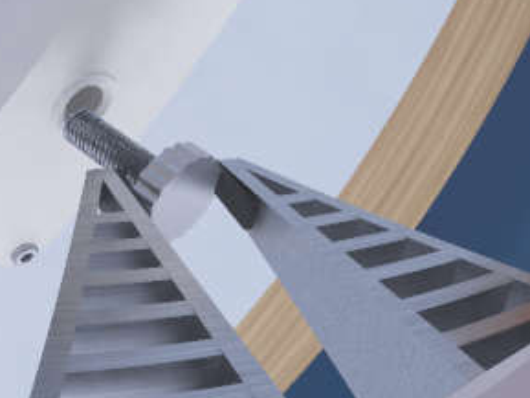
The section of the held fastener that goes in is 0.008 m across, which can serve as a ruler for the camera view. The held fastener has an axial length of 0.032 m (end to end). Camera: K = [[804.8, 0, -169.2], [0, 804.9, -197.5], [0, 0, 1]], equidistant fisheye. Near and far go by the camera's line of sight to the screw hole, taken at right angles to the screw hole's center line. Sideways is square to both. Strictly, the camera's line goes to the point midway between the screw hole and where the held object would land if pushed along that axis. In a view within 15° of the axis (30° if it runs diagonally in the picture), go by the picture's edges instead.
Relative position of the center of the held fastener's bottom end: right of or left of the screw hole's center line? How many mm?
left, 4.1 mm
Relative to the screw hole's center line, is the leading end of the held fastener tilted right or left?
left
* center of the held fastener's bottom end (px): (76, 124)
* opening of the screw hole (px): (87, 106)
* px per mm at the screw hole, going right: 4.9
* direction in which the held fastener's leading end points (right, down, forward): [-0.40, -0.16, 0.90]
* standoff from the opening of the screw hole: 1.1 mm
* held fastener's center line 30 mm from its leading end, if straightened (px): (155, 218)
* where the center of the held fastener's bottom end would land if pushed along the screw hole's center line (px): (74, 121)
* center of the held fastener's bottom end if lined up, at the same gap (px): (90, 109)
